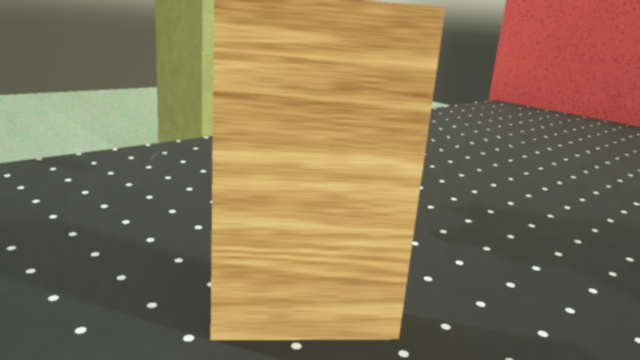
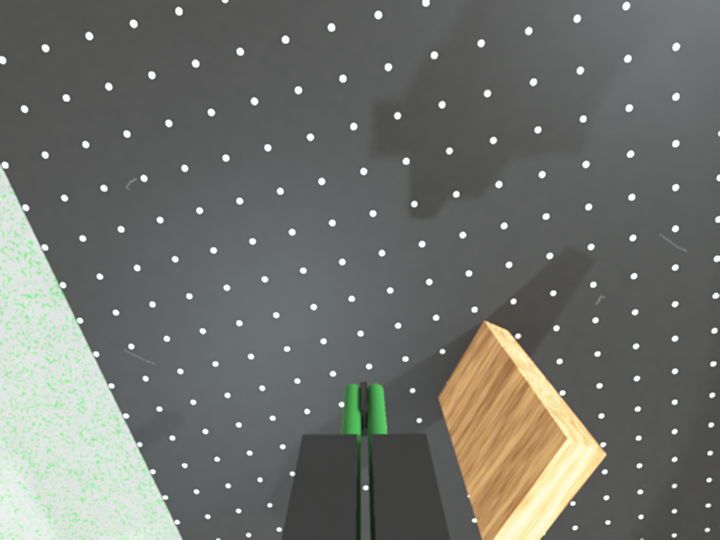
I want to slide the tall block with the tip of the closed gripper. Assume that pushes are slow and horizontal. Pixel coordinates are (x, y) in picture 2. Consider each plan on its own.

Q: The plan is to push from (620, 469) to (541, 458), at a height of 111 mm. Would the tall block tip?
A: Yes

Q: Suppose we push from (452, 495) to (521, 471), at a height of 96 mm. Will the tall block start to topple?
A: Yes.
